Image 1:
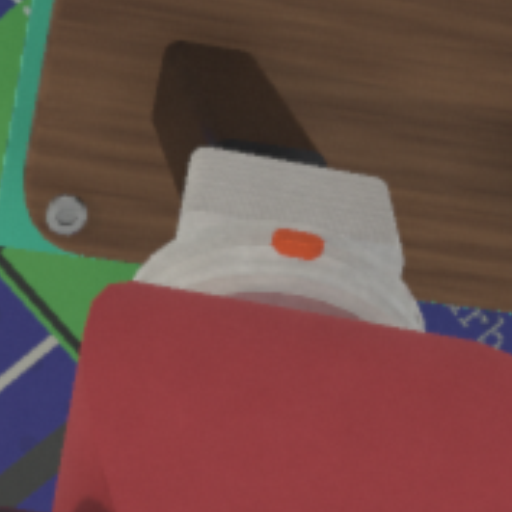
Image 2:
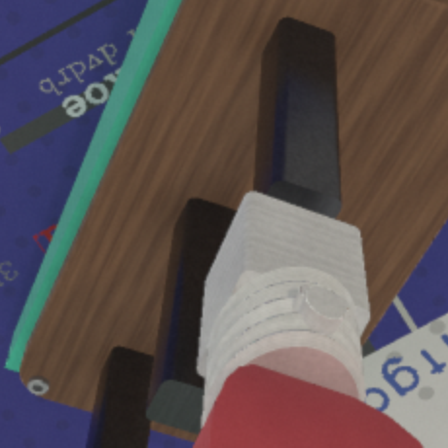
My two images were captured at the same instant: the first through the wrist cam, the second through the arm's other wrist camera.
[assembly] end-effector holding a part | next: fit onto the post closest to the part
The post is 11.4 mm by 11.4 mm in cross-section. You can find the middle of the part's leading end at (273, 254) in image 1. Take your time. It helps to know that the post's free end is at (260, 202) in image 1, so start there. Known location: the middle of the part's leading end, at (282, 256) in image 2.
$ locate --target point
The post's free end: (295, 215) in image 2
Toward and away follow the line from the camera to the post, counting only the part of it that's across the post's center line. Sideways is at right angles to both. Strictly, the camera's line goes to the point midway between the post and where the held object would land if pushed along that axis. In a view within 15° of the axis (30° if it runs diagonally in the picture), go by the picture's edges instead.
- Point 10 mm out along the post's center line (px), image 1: (279, 237)
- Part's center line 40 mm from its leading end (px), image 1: (274, 473)
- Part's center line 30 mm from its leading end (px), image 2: (283, 420)
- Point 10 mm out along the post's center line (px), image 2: (295, 267)
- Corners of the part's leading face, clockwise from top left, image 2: (247, 187), (363, 228), (315, 323), (202, 285)
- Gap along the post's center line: 8.8 mm
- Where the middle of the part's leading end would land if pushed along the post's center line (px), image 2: (283, 212)
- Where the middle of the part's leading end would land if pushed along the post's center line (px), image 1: (258, 222)

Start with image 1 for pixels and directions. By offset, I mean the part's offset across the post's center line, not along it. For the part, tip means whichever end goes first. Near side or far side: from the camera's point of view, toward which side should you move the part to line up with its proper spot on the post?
Near side

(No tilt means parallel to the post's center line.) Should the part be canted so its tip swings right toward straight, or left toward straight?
Left

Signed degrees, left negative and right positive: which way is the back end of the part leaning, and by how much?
-9°

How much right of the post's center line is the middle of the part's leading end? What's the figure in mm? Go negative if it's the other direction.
-1.1

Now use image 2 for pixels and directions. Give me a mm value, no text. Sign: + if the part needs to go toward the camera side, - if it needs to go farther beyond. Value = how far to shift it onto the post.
-0.6

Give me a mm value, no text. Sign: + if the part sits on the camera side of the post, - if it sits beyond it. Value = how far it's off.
0.6
